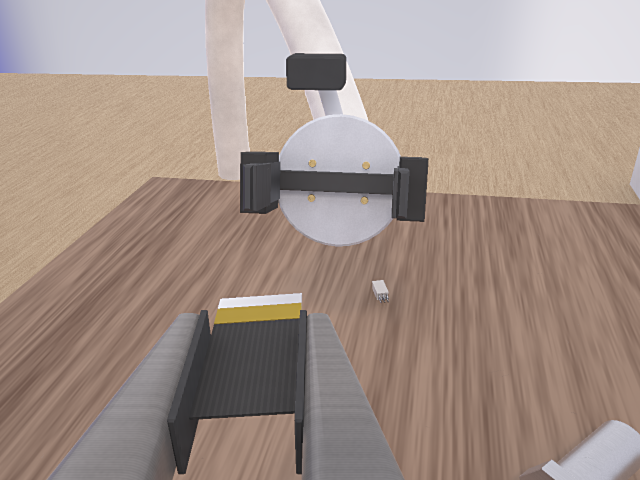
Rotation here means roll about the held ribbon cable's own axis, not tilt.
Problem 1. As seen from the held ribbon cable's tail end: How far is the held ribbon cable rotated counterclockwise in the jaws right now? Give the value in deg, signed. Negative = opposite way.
5

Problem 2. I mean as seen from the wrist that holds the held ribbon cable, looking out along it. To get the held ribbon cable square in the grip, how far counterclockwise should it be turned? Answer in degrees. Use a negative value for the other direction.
-5

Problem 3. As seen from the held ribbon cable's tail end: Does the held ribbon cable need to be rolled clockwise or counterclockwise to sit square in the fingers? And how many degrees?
5° clockwise
